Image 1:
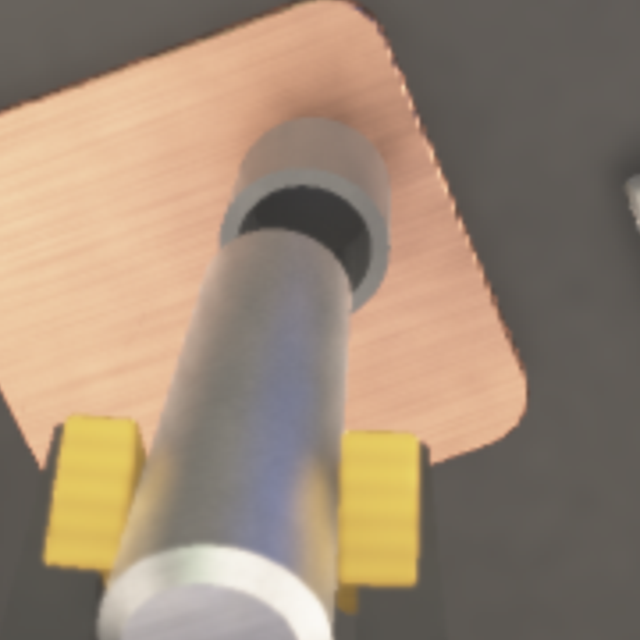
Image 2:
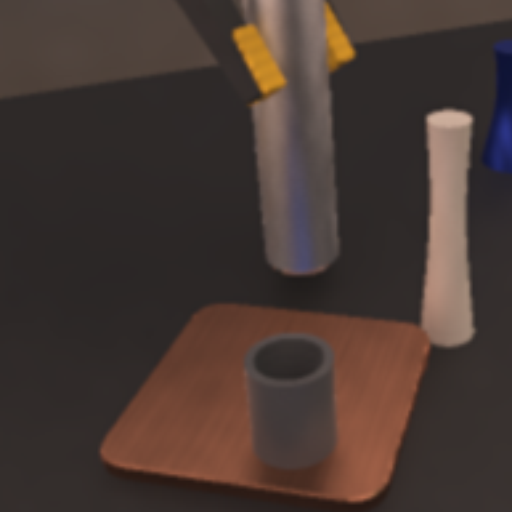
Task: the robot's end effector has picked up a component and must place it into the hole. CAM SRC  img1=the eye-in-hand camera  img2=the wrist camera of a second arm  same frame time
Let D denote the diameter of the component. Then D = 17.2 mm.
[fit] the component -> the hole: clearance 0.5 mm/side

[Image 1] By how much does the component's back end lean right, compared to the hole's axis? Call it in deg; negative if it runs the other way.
0
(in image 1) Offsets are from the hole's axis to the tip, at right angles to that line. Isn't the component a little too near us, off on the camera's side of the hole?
Yes
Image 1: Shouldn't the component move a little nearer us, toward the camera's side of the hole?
No
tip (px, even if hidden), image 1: [277, 291]
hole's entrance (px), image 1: [303, 248]
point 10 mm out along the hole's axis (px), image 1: [299, 275]
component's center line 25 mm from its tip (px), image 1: [260, 384]
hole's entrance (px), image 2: [289, 358]
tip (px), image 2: [302, 260]
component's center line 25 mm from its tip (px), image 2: [295, 164]
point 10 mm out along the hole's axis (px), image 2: [286, 325]
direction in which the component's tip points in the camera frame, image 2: [0.03, 0.91, 0.42]
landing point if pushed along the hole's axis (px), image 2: [309, 362]
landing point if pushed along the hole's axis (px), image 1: [292, 211]
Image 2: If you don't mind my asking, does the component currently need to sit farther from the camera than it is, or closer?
farther
